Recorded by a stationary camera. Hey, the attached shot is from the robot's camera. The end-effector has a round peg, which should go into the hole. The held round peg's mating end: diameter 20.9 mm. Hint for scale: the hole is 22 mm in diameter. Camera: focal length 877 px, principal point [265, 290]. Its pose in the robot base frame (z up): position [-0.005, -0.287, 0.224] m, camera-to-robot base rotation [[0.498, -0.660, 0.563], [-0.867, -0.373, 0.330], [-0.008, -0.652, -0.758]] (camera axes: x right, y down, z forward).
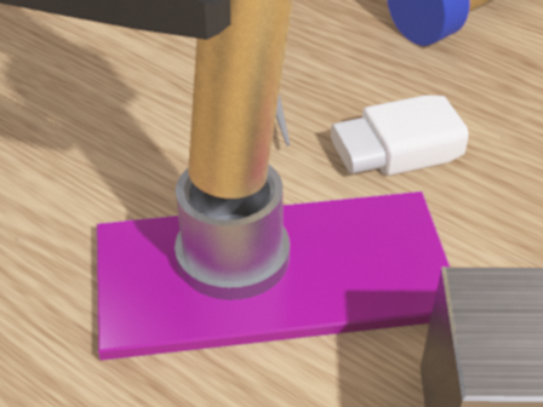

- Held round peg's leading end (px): [227, 172]
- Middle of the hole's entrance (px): [229, 188]
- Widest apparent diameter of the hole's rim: 82 px
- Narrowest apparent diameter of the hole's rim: 55 px
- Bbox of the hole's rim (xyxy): [188, 161, 270, 216]
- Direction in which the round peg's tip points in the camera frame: [-0.11, 0.68, 0.72]
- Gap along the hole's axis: 0.0047 m
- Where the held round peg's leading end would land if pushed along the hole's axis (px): [228, 185]
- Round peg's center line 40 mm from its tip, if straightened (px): [220, 41]
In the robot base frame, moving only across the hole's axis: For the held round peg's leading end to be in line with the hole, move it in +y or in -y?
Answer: -y
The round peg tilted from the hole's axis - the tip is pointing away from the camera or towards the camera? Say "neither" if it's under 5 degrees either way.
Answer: neither
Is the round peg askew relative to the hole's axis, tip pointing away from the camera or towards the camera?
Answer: Towards
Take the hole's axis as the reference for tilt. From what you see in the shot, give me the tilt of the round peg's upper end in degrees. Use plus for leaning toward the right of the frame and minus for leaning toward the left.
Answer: 7°
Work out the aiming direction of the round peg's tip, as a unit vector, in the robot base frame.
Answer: [-0.10, 0.08, -0.99]
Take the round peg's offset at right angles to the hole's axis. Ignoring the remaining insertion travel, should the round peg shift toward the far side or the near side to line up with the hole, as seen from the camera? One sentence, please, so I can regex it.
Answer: It should shift toward the near side.
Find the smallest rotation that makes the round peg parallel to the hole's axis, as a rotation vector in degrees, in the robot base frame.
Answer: [-5, -6, 0]
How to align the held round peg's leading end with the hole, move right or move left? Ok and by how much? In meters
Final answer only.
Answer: Right, 0.0003 m
